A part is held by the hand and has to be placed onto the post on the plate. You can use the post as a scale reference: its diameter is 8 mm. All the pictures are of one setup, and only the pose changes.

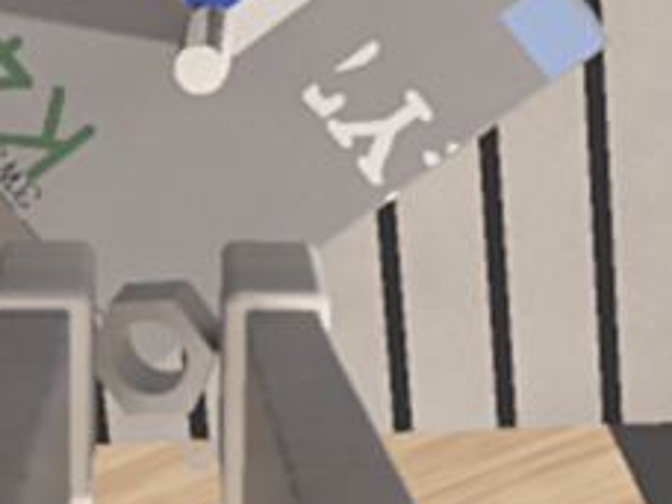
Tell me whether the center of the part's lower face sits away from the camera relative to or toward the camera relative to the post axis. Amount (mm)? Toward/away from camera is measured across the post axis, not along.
away, 14.3 mm

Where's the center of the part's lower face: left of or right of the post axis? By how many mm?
right, 5.0 mm

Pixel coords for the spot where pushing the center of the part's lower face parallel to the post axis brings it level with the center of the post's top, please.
(207, 168)

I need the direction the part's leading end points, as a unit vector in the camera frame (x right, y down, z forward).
[0.25, -0.14, 0.96]

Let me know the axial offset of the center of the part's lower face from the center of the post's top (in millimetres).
56.5 mm

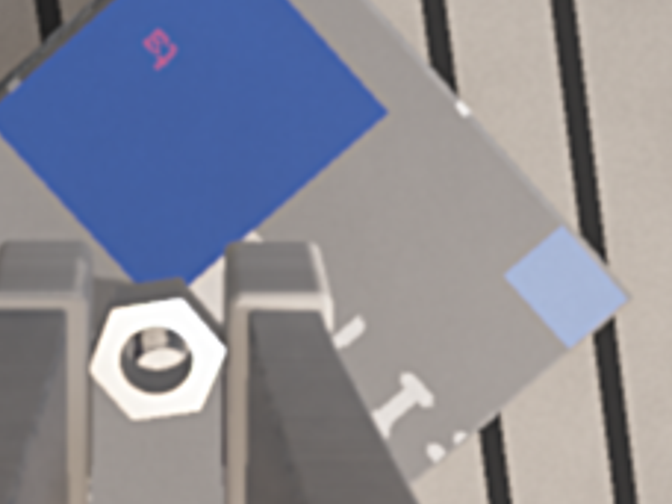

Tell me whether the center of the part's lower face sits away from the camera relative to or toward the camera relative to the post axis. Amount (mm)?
toward, 8.5 mm

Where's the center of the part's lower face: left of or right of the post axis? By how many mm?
left, 1.1 mm

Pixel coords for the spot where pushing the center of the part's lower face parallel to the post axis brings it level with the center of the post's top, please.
(158, 309)

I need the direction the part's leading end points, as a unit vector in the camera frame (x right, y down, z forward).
[-0.01, -0.19, 0.98]

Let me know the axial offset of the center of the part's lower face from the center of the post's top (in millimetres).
8.6 mm

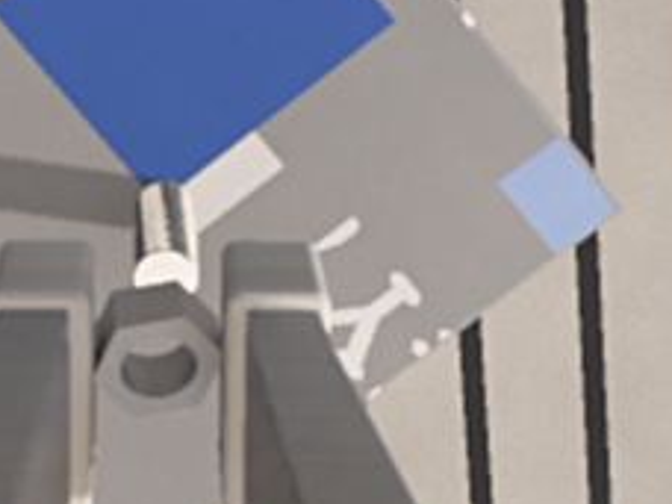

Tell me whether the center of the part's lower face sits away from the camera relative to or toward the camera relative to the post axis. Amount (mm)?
toward, 0.1 mm

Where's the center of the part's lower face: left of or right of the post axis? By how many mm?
left, 1.4 mm

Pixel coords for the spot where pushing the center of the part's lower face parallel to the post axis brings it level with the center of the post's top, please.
(153, 279)

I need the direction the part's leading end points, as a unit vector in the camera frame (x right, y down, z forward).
[-0.11, -0.45, 0.89]

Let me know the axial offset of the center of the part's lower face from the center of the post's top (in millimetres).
13.2 mm

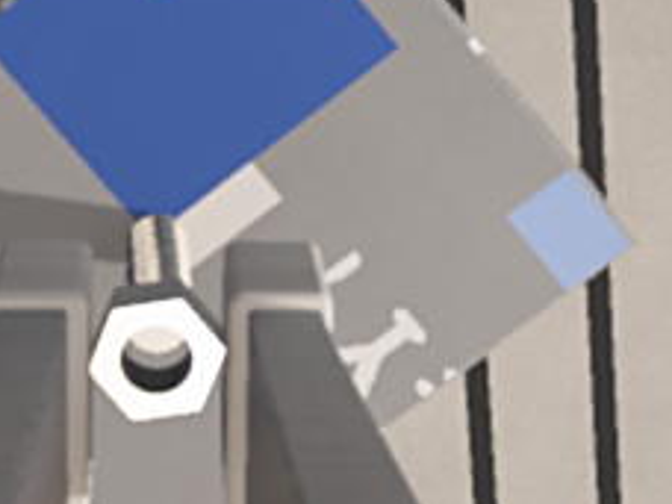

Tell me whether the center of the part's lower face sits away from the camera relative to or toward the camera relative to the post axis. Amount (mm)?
0.0 mm

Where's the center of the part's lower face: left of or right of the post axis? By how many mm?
0.0 mm

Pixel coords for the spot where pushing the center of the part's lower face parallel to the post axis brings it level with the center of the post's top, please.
(156, 322)

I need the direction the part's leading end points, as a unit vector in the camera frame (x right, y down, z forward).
[-0.01, -0.19, 0.98]

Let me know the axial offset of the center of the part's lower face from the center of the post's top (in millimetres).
2.8 mm

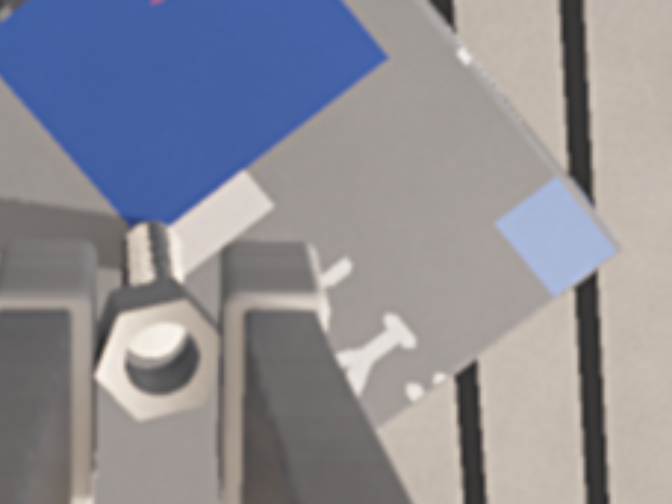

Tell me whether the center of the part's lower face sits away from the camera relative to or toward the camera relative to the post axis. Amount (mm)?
toward, 2.4 mm

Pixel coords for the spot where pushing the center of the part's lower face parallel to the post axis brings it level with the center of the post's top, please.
(151, 309)

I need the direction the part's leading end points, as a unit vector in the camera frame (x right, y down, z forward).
[-0.20, -0.20, 0.96]

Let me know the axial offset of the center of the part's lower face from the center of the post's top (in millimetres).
6.3 mm

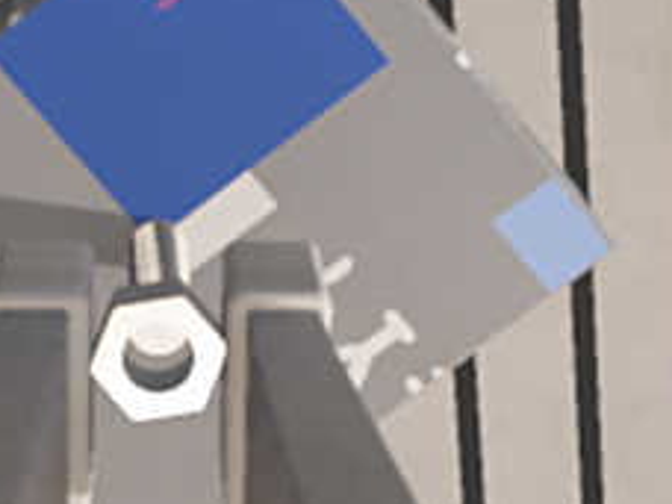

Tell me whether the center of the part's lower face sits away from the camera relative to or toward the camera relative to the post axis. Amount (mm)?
toward, 4.6 mm

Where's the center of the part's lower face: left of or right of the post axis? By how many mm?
left, 0.1 mm

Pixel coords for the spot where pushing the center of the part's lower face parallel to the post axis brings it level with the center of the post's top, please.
(157, 290)

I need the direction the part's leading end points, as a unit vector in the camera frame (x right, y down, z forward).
[-0.04, -0.14, 0.99]

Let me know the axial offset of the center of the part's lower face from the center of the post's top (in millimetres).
11.7 mm

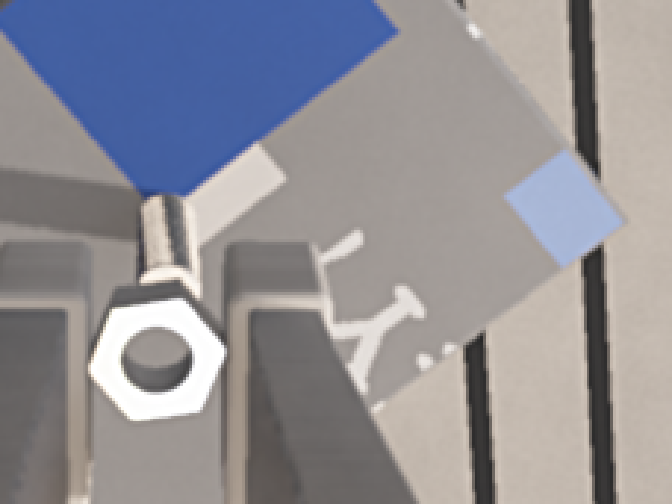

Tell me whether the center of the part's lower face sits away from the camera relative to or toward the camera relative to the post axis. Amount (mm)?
0.0 mm

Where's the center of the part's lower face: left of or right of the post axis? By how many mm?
left, 1.3 mm

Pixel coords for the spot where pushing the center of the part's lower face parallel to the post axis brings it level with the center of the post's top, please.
(156, 295)

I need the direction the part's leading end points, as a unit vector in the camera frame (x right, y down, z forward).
[-0.02, -0.19, 0.98]

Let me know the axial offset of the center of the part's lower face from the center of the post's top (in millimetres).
10.3 mm

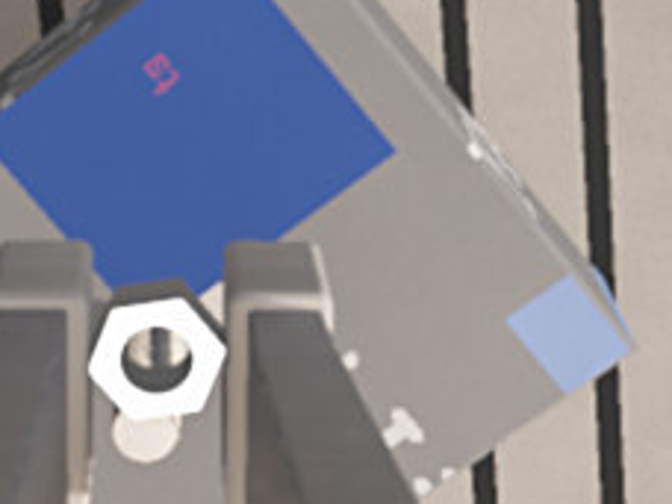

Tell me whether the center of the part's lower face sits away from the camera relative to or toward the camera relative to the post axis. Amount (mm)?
toward, 13.3 mm

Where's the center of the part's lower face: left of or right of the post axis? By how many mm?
right, 0.1 mm

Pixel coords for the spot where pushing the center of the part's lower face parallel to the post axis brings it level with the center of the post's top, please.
(157, 326)

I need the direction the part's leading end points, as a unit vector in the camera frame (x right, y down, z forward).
[-0.01, -0.19, 0.98]

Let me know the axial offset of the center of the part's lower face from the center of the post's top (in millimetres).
1.6 mm
